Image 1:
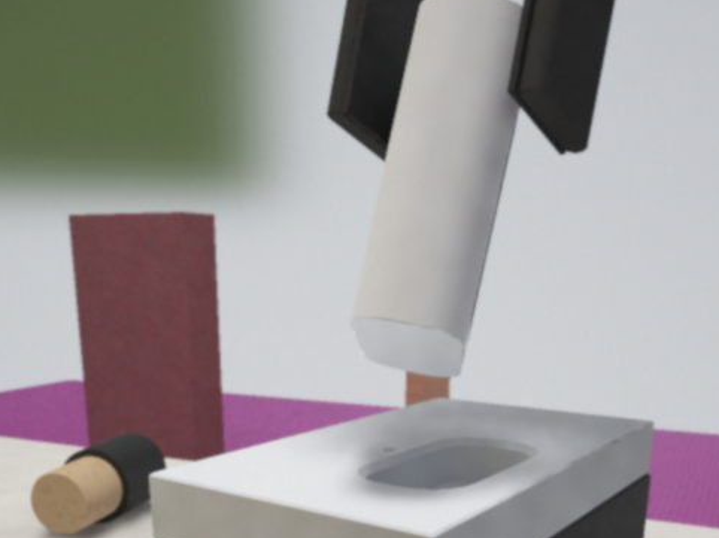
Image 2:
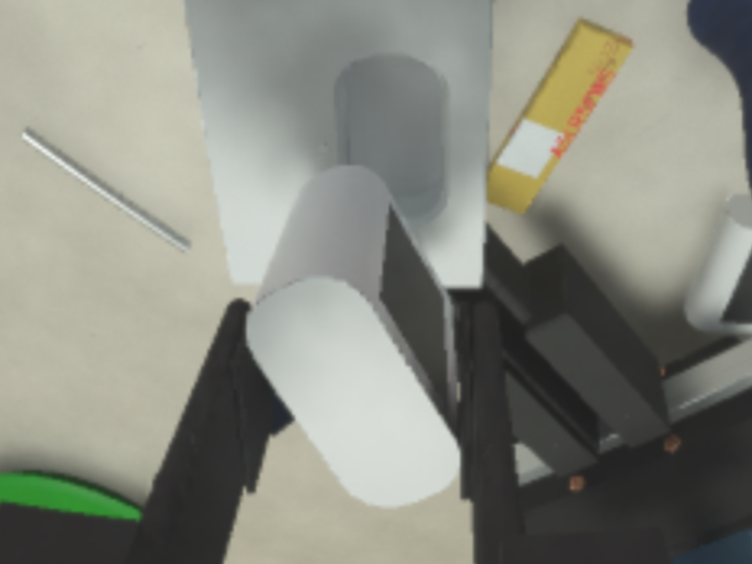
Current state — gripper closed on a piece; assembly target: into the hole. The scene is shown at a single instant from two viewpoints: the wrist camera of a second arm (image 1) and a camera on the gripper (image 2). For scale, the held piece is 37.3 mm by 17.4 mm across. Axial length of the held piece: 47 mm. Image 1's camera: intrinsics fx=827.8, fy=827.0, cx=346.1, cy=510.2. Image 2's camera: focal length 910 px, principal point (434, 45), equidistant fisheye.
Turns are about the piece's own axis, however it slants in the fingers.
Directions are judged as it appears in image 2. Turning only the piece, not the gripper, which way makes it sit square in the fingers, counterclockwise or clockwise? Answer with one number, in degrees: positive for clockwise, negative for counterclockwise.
27
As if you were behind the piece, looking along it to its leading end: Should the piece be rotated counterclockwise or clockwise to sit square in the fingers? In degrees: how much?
Clockwise, 27°
